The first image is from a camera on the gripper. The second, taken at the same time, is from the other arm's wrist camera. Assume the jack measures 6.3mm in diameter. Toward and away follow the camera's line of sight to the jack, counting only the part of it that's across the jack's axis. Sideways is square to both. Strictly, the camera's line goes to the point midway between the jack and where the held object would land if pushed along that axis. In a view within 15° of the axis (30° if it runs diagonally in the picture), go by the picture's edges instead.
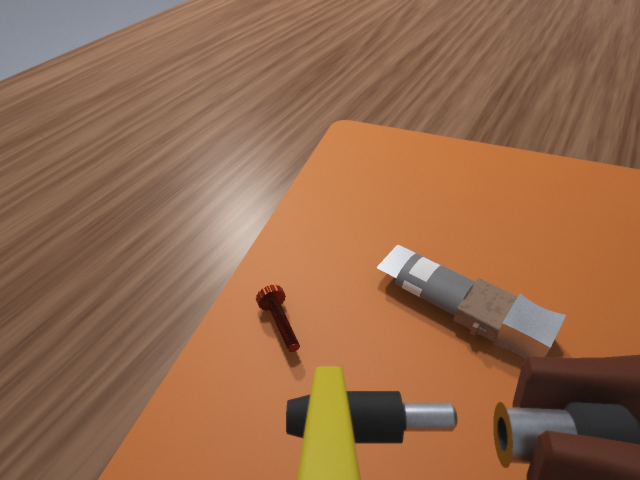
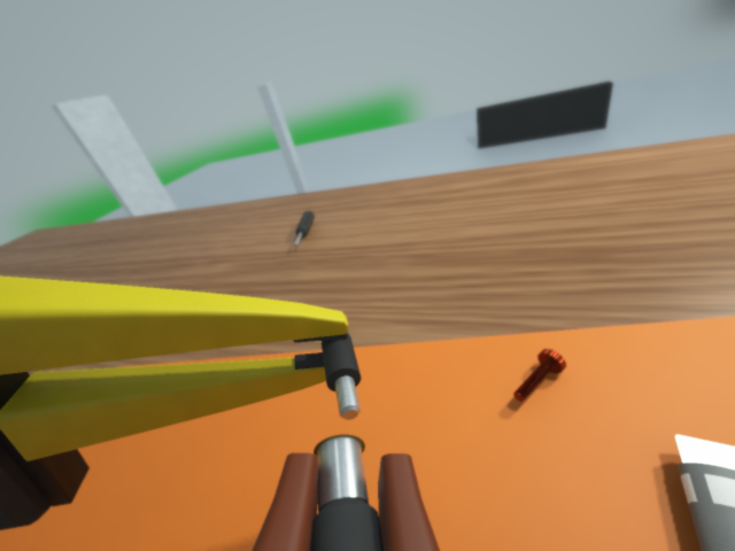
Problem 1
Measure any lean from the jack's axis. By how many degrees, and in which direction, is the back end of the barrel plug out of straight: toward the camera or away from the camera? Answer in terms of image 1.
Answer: 2°, toward the camera
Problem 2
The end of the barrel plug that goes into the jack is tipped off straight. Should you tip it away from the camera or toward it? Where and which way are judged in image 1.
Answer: toward
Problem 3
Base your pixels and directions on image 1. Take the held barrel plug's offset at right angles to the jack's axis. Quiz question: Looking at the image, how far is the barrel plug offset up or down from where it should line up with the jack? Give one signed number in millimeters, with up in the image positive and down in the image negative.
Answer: +2.7 mm
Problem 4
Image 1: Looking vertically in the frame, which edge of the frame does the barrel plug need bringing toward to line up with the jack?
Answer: The bottom edge
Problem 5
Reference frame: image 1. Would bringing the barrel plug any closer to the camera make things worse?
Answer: No
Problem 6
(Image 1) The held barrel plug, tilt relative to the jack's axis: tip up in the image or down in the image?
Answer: up
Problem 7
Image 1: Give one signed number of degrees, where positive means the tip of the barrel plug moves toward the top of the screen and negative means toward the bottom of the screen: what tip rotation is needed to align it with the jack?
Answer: -3
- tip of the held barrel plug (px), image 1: (454, 416)
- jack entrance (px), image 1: (502, 434)
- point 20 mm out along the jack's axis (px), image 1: (398, 428)
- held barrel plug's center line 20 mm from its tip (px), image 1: (355, 416)
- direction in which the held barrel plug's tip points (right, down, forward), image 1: [1.00, 0.00, 0.00]
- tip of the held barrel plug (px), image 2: (350, 414)
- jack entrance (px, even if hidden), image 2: (339, 450)
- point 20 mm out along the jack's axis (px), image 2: (334, 380)
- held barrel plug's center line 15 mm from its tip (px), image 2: (341, 369)
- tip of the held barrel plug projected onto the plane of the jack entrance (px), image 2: (354, 447)
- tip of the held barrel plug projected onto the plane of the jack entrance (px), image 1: (498, 419)
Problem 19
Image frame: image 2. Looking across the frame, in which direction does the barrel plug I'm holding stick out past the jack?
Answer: To the right.
